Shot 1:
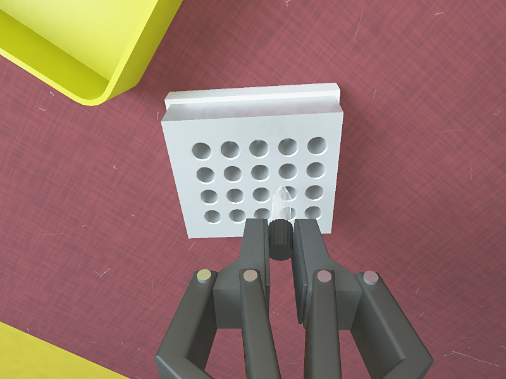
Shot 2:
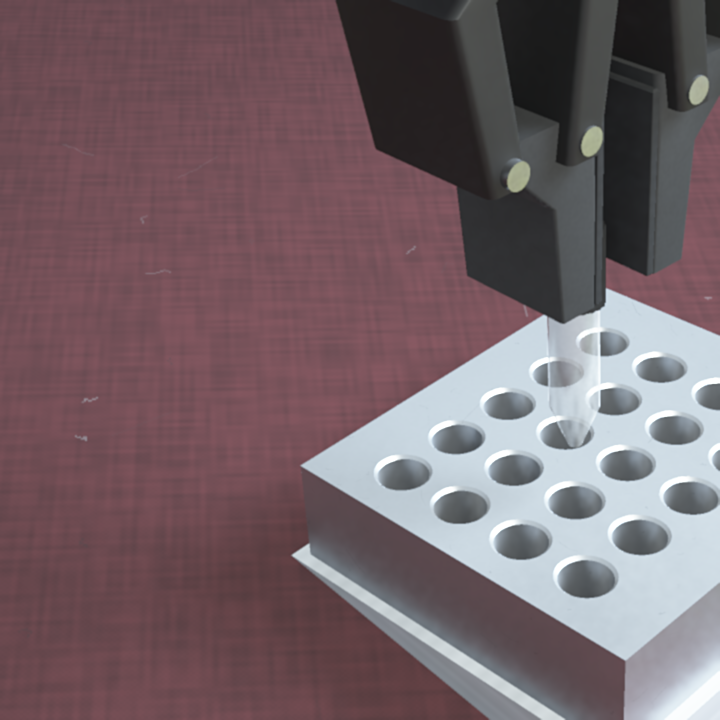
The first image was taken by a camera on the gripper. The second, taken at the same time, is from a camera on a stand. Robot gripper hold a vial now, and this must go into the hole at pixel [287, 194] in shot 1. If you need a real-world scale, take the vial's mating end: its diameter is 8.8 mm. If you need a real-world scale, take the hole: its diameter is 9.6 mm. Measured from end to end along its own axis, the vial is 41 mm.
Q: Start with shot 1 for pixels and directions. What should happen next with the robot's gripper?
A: Swing the vial's tail end 6° to the right and 5° nearer to the camera, pivoting on its tip. Move the vial 0.2 cm to the right and 1.2 cm further from the camera. Then push it straight in.

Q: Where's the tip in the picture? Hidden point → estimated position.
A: (282, 186)

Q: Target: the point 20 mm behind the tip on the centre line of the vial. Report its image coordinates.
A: (281, 215)

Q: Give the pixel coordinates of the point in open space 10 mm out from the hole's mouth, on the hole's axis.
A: (289, 205)

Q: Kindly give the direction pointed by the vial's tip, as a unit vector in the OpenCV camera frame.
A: [0.09, -0.66, 0.74]

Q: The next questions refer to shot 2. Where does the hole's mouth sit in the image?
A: (514, 467)

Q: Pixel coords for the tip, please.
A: (575, 444)

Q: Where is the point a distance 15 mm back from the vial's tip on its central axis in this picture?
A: (573, 367)

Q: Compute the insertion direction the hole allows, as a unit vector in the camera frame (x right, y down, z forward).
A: [0.07, 0.83, 0.55]

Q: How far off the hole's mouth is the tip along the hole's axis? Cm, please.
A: 0.9 cm

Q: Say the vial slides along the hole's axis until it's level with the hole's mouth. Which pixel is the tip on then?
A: (574, 484)

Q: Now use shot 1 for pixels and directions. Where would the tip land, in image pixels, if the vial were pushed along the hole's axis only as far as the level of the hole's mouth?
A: (281, 177)
